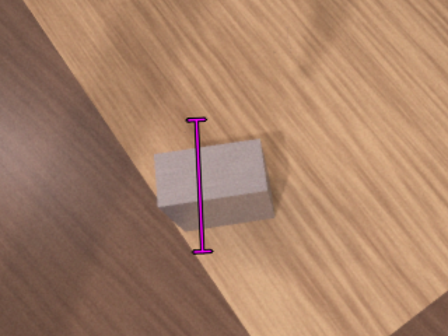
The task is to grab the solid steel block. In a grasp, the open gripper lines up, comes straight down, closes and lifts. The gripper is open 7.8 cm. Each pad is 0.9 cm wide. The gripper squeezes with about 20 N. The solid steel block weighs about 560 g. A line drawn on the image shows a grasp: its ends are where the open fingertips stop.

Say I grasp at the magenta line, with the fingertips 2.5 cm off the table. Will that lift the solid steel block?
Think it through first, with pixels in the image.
Open fingertips: (196, 119) and (202, 251)
Way in: clear.
The fingers overlap it by 2.1 cm from their tips.
Width at the pads: 2.8 cm
Once gripped, the pads press on it head-on.
Weight: about 560 g
Center of mass: (219, 188), 1.0 cm horizontally from the middle of where it's gripped
The pads can hold that.
Answer: Yes.
